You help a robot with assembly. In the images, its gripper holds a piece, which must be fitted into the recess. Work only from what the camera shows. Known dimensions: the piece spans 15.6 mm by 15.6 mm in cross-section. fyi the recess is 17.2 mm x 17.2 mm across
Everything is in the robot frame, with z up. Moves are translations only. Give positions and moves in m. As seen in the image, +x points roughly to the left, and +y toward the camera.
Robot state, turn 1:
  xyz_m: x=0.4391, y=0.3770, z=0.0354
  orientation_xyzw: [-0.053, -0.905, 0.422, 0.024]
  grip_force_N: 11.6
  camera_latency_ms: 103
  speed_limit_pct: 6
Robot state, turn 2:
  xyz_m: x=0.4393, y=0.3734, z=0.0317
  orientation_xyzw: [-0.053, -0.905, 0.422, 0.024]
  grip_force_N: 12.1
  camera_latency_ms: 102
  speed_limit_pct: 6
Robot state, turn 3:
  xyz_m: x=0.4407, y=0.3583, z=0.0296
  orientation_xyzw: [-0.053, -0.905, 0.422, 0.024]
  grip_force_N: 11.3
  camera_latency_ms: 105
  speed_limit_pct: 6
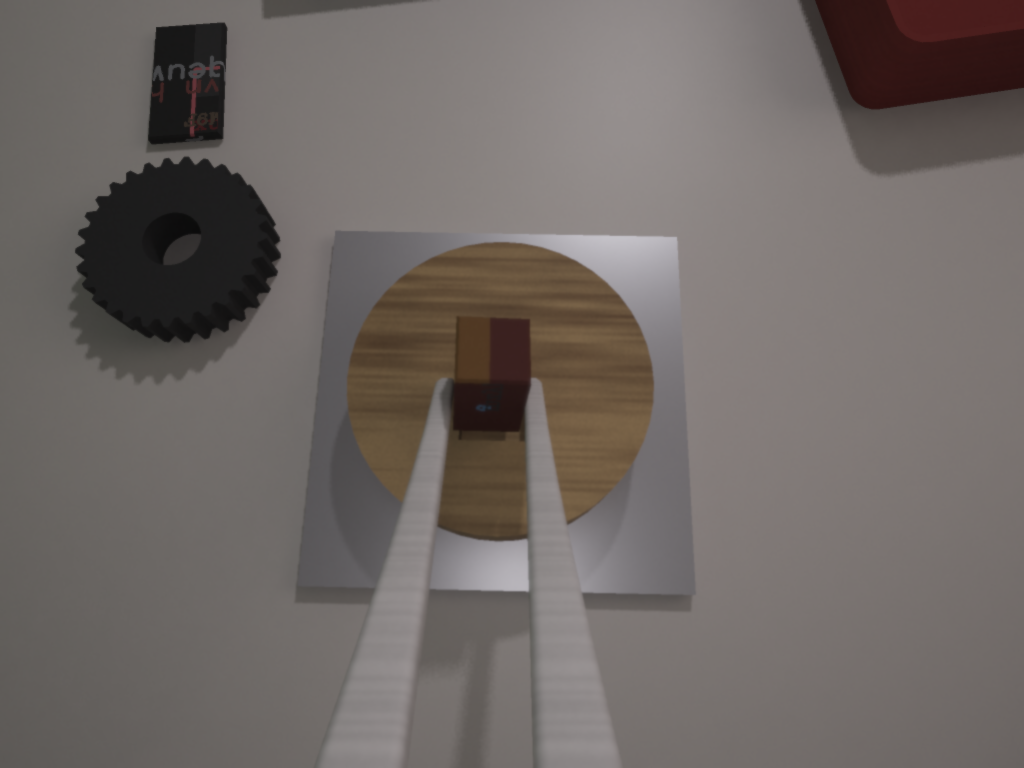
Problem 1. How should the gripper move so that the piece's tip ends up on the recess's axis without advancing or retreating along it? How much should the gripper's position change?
x=-0.0021, y=0.0007, z=0.0000
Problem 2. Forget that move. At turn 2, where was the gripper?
x=0.4393, y=0.3734, z=0.0317
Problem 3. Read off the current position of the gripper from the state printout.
x=0.4407, y=0.3583, z=0.0296
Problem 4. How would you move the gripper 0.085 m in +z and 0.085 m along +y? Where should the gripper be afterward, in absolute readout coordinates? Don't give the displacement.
x=0.4407, y=0.4433, z=0.1146
